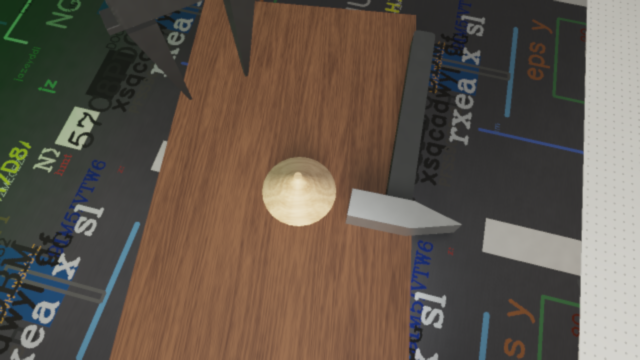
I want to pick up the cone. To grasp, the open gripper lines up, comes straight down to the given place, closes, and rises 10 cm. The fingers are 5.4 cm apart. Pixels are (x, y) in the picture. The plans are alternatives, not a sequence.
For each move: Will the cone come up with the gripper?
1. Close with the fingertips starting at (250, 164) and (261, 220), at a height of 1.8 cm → No.
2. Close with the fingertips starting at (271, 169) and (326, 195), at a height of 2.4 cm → No.
